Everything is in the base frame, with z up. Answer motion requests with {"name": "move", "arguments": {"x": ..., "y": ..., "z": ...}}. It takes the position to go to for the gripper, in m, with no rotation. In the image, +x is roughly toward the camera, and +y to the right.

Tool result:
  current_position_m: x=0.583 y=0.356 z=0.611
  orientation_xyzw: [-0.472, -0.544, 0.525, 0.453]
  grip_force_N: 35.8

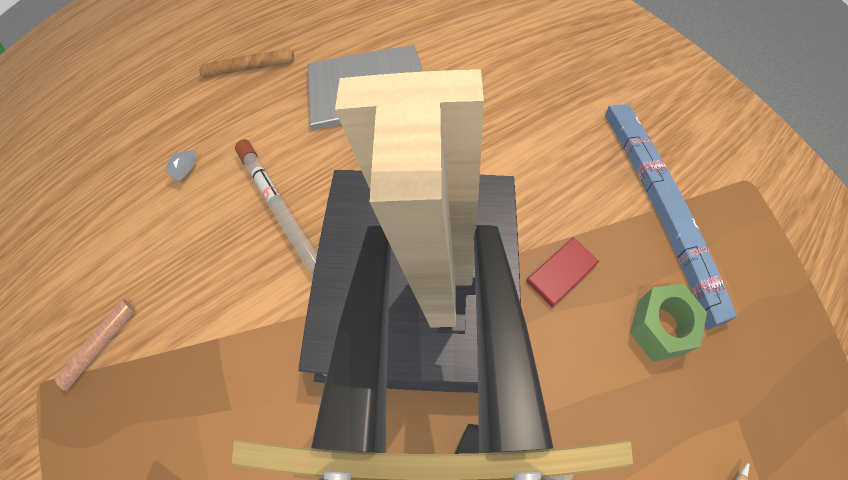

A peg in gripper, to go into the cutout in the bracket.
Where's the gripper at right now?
x=0.583 y=0.356 z=0.611

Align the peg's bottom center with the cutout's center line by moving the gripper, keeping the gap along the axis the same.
{"name": "move", "arguments": {"x": 0.584, "y": 0.360, "z": 0.611}}

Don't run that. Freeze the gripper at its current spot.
{"name": "move", "arguments": {"x": 0.583, "y": 0.356, "z": 0.611}}

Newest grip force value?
35.8 N
